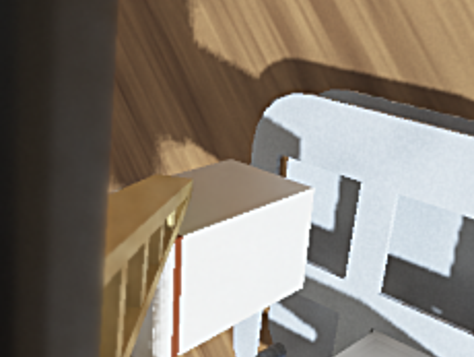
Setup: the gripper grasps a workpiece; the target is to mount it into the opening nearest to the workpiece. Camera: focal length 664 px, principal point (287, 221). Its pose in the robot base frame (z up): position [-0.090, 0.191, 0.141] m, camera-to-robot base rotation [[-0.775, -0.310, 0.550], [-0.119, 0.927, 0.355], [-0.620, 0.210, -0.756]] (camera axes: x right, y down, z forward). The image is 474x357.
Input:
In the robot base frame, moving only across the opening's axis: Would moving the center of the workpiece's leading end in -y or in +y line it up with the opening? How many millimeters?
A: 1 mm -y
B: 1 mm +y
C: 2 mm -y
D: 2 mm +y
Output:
D
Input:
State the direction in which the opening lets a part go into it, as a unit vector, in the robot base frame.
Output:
[0.00, 0.00, -1.00]
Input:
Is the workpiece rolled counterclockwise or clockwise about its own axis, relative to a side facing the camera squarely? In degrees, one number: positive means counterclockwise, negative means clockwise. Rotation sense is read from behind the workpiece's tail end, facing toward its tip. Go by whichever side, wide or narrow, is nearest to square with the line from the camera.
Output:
-35
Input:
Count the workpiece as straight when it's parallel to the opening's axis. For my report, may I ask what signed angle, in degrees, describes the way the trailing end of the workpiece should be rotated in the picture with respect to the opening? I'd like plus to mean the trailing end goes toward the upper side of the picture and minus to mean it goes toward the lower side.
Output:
+3°
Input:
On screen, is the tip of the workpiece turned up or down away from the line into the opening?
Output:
up
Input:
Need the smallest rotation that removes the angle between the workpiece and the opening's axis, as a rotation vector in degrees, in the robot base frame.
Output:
[2, 1, 0]
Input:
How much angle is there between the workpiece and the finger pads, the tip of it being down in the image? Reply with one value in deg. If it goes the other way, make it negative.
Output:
-4
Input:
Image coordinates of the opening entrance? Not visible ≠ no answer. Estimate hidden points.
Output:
(310, 215)
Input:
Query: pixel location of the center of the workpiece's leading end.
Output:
(266, 222)
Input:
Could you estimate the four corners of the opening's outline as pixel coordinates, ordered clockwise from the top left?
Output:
(277, 153), (361, 181), (345, 280), (266, 245)
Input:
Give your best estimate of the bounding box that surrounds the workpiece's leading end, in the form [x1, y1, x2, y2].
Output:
[225, 158, 314, 287]
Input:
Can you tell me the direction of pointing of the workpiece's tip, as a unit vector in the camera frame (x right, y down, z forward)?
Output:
[0.61, -0.25, 0.75]
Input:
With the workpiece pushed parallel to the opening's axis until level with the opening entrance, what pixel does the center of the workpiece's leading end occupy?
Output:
(309, 208)
